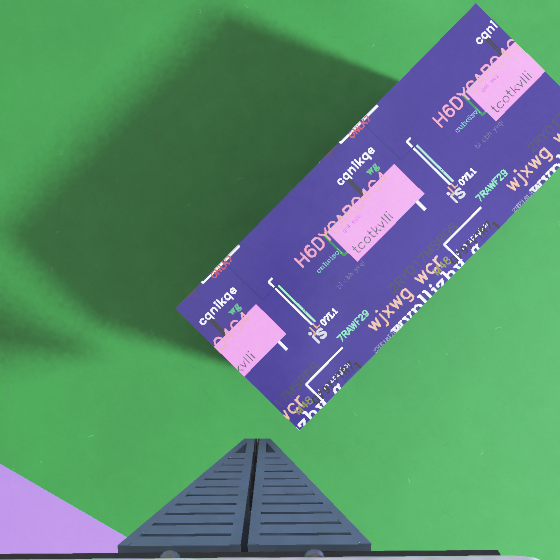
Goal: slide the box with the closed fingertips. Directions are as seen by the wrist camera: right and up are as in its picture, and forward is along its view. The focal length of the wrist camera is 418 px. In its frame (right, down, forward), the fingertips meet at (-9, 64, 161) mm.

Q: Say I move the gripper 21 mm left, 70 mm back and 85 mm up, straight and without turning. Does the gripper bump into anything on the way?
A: No.

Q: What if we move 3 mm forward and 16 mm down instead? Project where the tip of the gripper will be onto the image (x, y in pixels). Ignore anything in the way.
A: (257, 482)

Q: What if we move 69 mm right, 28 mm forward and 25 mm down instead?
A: (413, 476)
